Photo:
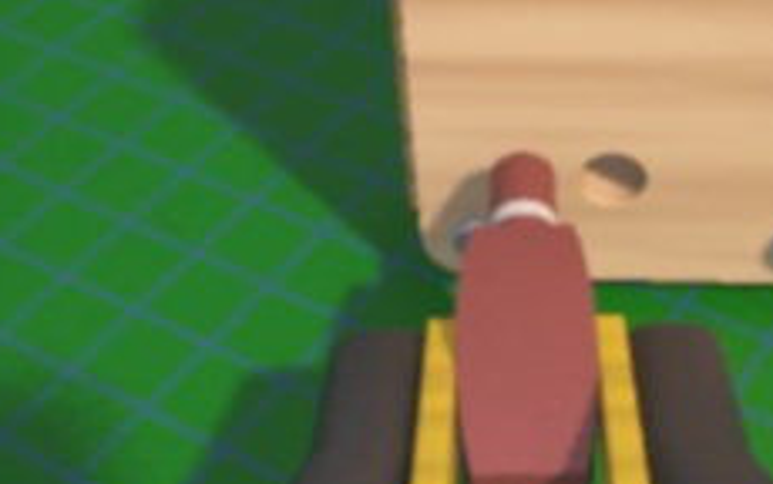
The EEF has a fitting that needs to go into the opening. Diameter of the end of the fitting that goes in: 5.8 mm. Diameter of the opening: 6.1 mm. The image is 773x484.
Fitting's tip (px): (522, 175)
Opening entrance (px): (612, 179)
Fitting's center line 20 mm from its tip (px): (526, 347)
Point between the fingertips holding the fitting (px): (526, 350)
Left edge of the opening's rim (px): (579, 178)
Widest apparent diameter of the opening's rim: 67 px
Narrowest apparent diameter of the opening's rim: 50 px
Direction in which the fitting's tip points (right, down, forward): [-0.02, -0.70, 0.71]
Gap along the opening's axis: 3.4 mm
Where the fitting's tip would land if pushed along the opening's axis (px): (524, 150)

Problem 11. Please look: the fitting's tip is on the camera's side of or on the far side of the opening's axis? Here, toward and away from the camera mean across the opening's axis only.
Camera's side

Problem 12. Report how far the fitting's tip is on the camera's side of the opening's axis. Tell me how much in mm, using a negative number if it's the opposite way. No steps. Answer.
3.0

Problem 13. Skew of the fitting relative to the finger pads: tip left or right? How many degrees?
0.0°

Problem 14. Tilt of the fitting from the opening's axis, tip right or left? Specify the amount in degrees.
3.8° left

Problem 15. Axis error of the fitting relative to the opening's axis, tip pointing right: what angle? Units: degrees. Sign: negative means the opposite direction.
-3.8
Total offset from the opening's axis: 8.6 mm
